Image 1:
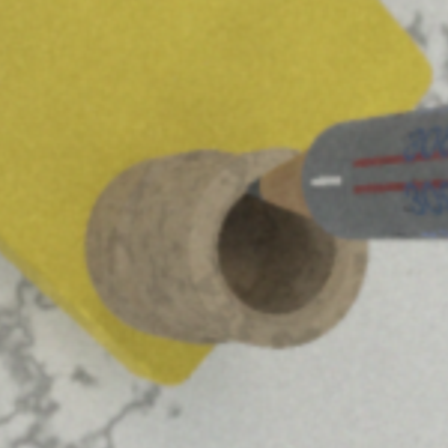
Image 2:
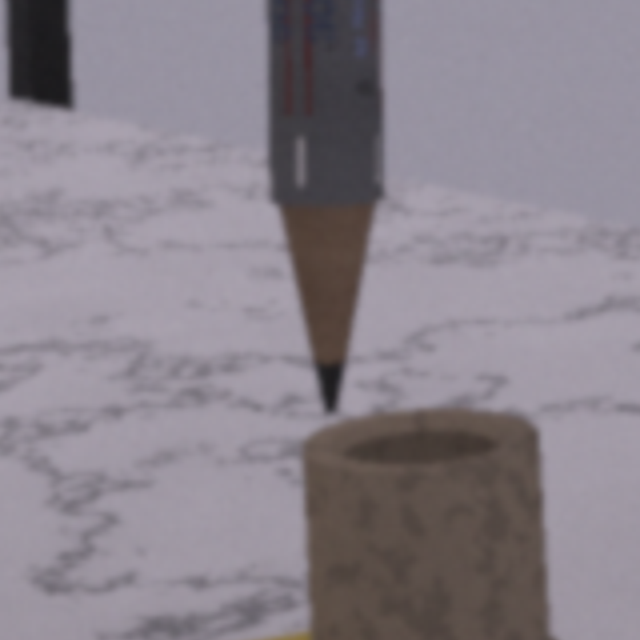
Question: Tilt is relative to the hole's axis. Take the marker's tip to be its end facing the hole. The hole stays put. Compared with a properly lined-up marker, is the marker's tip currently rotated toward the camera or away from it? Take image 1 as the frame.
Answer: The tip is rotated 3.5° toward the camera.
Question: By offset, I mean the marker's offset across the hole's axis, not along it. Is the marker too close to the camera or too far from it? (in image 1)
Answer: Too close
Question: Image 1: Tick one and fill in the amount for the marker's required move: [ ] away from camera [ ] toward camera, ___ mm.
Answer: Away from camera, 7.9 mm
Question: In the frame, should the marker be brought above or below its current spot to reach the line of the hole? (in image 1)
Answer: Below
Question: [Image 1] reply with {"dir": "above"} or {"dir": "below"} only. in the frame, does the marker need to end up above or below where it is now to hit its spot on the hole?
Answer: {"dir": "below"}
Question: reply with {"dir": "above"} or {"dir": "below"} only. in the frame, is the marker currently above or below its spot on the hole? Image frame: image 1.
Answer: {"dir": "above"}
